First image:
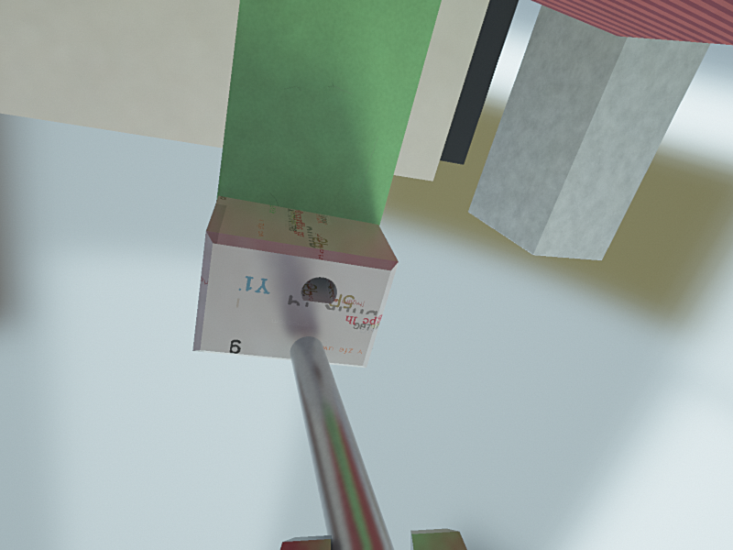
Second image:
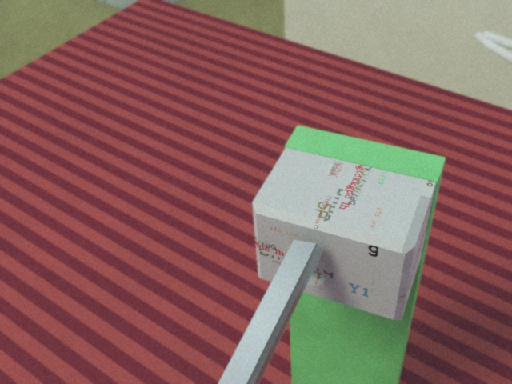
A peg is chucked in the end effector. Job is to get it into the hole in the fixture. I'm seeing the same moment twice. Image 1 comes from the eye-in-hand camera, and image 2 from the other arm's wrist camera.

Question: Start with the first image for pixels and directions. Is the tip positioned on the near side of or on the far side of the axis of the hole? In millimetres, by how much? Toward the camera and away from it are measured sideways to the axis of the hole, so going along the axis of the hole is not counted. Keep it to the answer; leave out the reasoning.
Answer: far side, 13.2 mm

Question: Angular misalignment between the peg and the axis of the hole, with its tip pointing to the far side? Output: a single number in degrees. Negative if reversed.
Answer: 6.5

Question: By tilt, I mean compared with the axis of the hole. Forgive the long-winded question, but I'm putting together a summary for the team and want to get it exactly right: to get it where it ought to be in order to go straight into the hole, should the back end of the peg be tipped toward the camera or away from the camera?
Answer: Away

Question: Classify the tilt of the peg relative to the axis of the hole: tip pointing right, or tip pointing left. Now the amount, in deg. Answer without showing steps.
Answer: left, 5.2 degrees

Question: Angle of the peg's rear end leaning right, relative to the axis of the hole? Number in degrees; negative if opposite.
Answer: 5.2

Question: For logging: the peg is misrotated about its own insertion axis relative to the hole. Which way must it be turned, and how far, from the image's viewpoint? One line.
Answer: clockwise 16.2 degrees

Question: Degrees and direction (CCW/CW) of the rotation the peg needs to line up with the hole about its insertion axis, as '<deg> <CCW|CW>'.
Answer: 16.2 CW
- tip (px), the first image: (306,351)
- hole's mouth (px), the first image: (319,293)
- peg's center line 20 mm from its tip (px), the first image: (321,403)
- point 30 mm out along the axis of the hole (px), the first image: (334,384)
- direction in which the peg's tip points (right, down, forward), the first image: [-0.25, -0.34, 0.91]
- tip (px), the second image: (307,246)
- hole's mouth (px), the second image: (310,275)
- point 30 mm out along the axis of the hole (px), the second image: (265,371)
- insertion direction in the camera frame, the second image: [0.40, -0.65, 0.65]
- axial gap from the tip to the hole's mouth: 2.3 mm
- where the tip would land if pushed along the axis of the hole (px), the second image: (311,240)
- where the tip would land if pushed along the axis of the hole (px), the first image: (306,345)
